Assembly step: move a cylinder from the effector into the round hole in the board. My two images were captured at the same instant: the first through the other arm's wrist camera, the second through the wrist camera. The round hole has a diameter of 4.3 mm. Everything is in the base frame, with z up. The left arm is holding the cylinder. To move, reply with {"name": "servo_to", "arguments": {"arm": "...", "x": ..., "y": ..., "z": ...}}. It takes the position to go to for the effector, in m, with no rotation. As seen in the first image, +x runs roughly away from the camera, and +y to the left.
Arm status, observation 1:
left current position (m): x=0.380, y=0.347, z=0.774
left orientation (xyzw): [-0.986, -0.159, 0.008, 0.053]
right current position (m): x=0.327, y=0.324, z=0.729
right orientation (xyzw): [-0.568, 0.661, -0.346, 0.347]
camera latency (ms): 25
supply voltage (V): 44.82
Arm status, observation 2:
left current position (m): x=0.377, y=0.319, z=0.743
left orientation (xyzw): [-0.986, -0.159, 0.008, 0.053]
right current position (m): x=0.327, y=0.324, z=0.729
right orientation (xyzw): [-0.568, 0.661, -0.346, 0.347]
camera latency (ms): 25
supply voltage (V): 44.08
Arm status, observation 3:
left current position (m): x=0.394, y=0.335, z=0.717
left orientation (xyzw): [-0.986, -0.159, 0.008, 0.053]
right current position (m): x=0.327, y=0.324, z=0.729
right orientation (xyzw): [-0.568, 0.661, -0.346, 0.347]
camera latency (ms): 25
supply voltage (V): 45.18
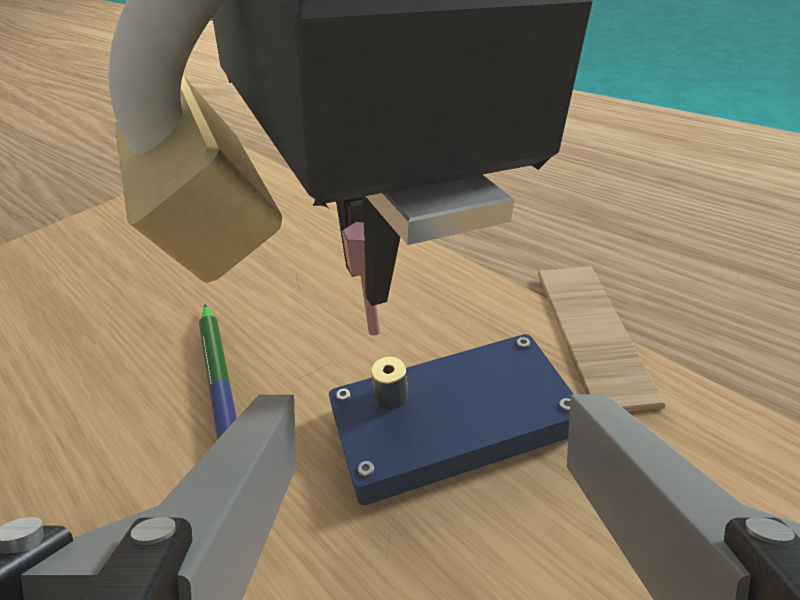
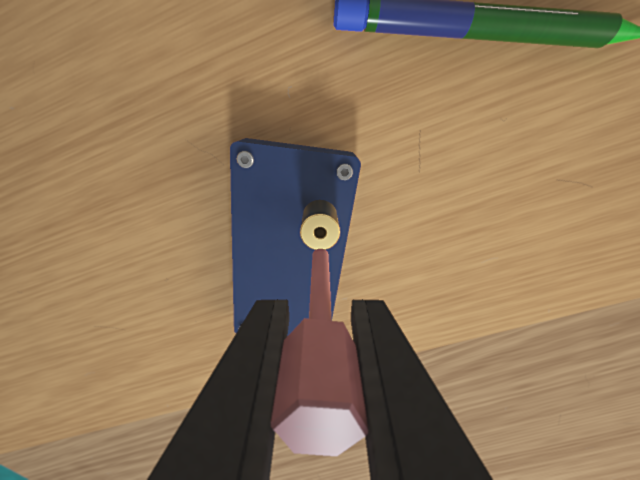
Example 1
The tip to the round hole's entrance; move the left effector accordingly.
{"name": "servo_to", "arguments": {"arm": "left", "x": 0.395, "y": 0.332, "z": 0.696}}
